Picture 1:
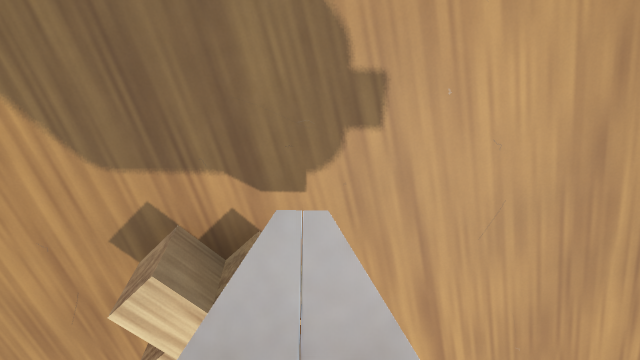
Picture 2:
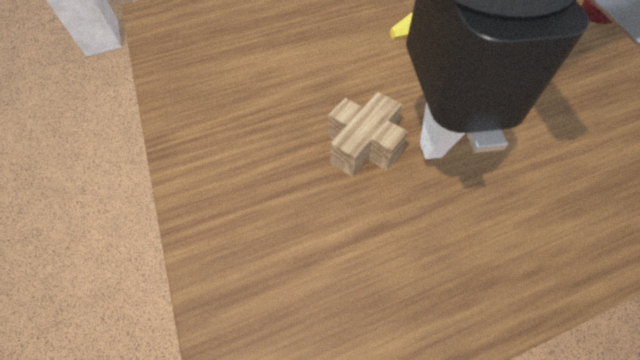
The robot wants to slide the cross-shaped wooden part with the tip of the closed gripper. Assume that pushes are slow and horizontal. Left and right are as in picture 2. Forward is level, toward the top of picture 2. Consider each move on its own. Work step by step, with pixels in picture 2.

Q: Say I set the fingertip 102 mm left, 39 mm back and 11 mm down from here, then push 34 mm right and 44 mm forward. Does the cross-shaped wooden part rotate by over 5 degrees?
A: Center of mass: (365, 133)
Path: (308, 199) to (348, 155)
The line of the push goes through the center of mass.
That leaves almost no lever to turn it.
Answer: No.

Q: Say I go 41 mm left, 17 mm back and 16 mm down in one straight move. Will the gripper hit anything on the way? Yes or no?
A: Path of the gripper's tip: (430, 150) to (381, 178)
Height above the table: 22 mm to 6 mm
After 22 mm, a finger hits the cross-shaped wooden part at (398, 142).
Answer: Yes
